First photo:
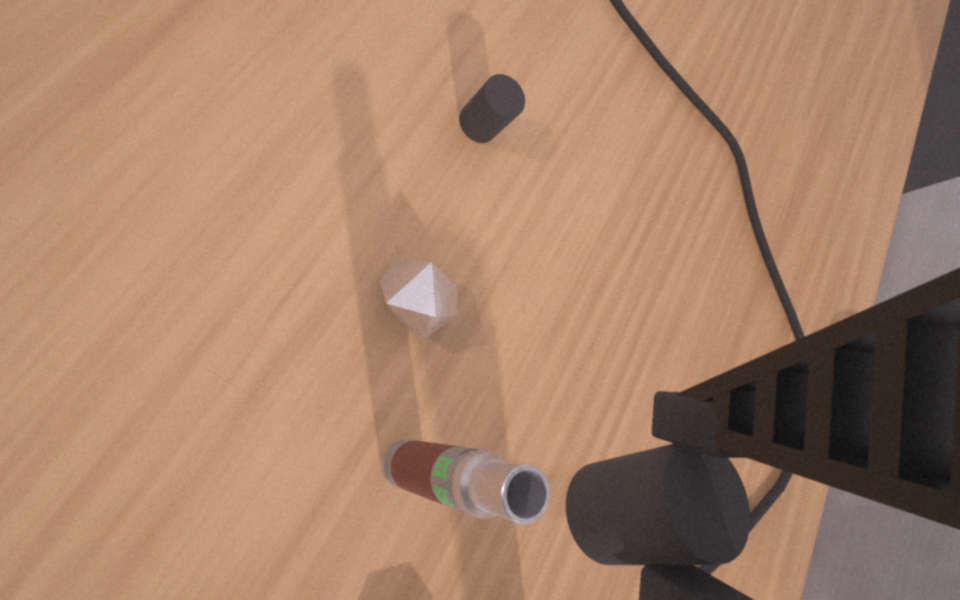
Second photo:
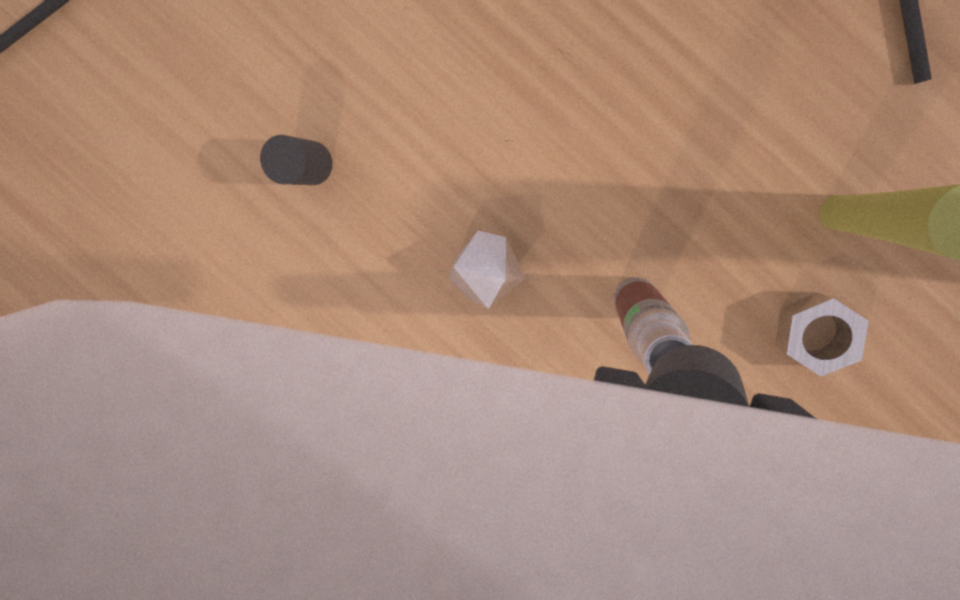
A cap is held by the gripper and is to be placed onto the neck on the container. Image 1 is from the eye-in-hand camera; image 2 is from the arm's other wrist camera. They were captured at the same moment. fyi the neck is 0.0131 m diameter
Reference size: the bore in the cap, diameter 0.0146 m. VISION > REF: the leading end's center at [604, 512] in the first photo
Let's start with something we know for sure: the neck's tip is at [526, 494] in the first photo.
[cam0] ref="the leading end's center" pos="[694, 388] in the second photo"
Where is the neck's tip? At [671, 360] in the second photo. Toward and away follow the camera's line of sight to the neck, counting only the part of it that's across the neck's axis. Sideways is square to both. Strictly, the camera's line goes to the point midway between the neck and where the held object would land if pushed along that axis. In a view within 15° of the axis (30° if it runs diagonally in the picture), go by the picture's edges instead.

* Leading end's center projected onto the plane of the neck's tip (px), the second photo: [673, 354]
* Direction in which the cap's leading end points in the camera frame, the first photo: [-0.47, 0.38, 0.80]
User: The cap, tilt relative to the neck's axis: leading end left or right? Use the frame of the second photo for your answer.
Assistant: Right
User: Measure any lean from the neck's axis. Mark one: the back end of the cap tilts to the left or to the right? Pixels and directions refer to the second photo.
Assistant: left
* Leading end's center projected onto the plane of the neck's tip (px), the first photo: [533, 494]
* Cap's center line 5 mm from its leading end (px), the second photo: [693, 394]
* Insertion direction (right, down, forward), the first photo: [-0.44, 0.17, 0.88]
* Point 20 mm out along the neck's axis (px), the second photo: [686, 386]
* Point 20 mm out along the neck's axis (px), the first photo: [577, 507]
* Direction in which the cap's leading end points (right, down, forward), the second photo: [0.37, -0.09, 0.93]
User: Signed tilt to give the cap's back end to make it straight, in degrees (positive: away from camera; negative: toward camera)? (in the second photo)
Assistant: +11°
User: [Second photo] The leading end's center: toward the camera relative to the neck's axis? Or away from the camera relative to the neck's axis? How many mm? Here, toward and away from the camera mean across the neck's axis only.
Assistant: 1.2 mm toward
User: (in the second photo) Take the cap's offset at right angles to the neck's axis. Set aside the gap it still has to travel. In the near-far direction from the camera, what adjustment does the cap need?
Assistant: Move it farther from the camera.
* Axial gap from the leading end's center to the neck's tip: 26.2 mm
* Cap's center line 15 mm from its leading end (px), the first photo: [660, 505]
